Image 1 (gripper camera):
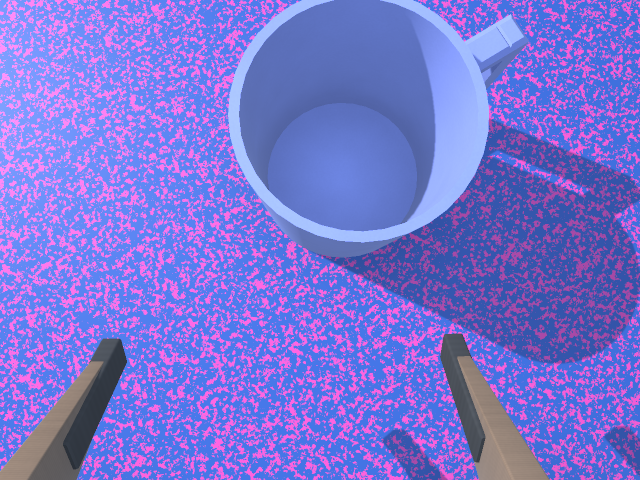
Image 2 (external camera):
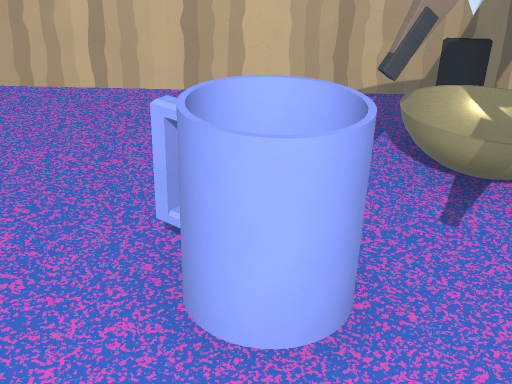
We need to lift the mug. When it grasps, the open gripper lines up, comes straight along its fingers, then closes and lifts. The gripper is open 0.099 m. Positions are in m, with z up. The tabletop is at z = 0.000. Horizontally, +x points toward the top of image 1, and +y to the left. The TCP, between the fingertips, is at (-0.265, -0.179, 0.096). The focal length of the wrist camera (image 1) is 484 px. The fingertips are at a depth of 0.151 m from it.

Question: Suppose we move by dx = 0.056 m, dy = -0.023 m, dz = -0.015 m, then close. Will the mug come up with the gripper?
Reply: Yes

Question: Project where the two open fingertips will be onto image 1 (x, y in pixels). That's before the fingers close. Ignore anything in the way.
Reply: (213, 183) and (493, 180)
